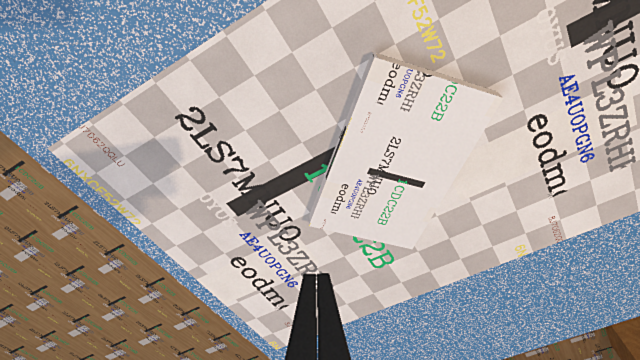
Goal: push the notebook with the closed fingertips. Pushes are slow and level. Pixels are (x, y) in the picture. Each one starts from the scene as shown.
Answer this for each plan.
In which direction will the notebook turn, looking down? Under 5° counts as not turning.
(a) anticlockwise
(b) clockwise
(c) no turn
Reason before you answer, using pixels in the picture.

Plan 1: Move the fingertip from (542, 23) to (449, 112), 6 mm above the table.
Center of mass: (394, 164)
Looking along the push, its line passes 1 mm left of the center of mass.
That leaves almost no lever to turn it.
Answer: c

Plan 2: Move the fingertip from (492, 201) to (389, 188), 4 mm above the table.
Center of mass: (394, 164)
Looking along the push, its line passes 21 mm left of the center of mass.
Pushing on the left turns it clockwise.
Answer: b

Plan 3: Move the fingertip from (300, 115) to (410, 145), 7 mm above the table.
Center of mass: (394, 164)
Looking along the push, its line passes 16 mm left of the center of mass.
Pushing on the left turns it clockwise.
Answer: b

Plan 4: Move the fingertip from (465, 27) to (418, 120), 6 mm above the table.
Center of mass: (394, 164)
The line of the push goes through the center of mass.
That leaves almost no lever to turn it.
Answer: c

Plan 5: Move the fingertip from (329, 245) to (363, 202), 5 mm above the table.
Center of mass: (394, 164)
The line of the push goes through the center of mass.
That leaves almost no lever to turn it.
Answer: c
